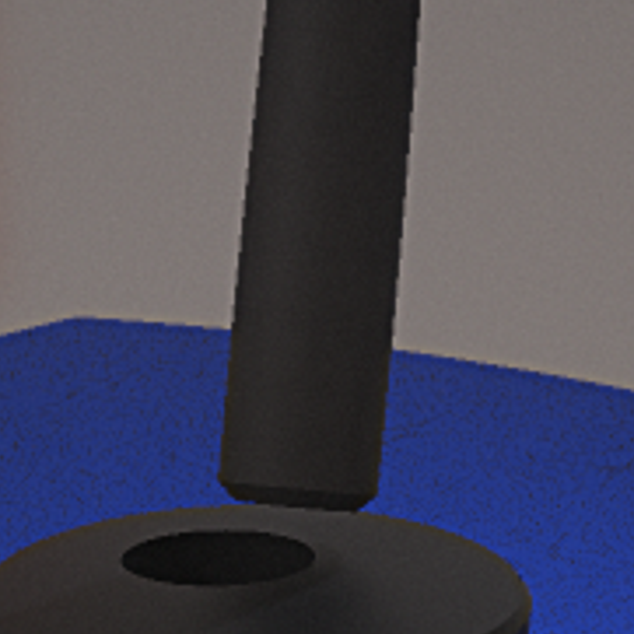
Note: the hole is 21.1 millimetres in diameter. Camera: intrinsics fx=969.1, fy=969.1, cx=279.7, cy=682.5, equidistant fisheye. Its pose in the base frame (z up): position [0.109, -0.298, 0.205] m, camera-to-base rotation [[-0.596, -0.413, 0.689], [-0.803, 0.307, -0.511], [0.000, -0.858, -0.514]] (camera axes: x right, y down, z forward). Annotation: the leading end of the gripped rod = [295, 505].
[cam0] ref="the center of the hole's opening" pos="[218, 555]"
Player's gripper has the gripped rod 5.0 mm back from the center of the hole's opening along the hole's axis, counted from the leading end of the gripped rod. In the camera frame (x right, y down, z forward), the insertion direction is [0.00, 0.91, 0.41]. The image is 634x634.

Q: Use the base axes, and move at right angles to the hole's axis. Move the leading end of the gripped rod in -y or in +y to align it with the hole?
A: +y
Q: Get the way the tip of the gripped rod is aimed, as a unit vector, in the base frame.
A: [-0.20, 0.26, -0.94]
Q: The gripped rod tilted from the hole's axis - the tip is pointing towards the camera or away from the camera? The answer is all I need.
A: Towards
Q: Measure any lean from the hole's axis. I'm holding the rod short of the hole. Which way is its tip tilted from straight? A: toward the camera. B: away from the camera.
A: A
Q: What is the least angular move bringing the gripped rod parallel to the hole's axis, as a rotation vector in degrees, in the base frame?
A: [-11, -6, 1]
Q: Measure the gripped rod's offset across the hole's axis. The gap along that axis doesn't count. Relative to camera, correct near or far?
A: Near
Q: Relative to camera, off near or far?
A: Far
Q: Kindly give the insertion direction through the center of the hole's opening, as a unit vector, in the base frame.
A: [-0.09, 0.07, -0.99]
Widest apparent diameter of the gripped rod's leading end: 123 px
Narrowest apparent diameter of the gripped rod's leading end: 4 px
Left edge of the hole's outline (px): [121, 556]
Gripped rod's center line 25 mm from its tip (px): [317, 280]
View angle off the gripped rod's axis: 88°
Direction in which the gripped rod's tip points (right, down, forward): [-0.09, 0.97, 0.21]
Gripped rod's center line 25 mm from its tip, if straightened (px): [297, 274]
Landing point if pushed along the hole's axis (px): [295, 549]
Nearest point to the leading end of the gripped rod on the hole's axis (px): [217, 510]
